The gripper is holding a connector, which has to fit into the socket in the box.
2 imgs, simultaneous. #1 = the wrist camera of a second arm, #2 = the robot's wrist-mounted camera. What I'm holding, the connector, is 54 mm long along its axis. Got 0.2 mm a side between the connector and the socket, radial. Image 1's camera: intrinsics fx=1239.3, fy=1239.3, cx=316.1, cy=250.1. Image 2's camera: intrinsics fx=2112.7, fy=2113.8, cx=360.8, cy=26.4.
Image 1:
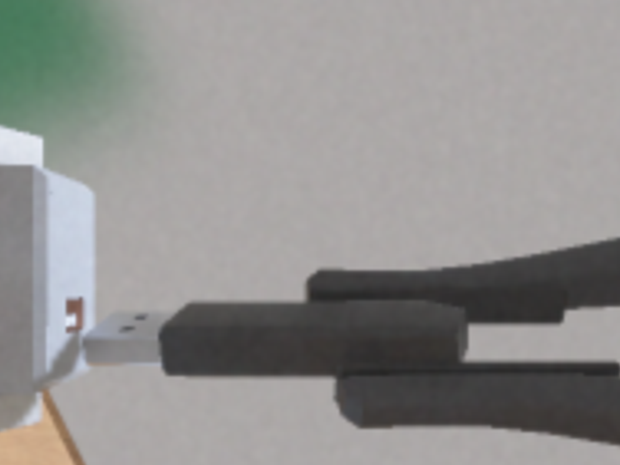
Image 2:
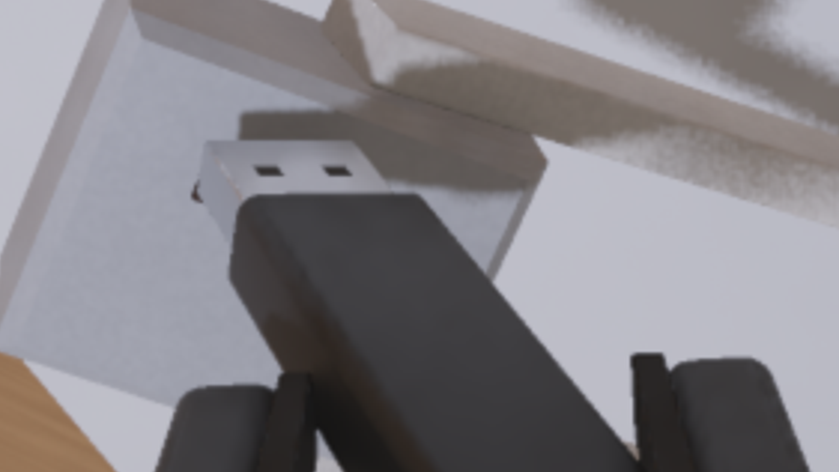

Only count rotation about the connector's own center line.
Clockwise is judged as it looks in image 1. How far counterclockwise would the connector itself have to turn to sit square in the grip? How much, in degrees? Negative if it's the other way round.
14

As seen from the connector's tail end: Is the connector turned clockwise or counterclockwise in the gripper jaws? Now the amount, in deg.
Clockwise, 14°

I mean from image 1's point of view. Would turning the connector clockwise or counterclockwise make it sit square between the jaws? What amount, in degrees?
Counterclockwise, 14°

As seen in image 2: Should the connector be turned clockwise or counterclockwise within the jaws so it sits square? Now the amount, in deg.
Counterclockwise, 14°
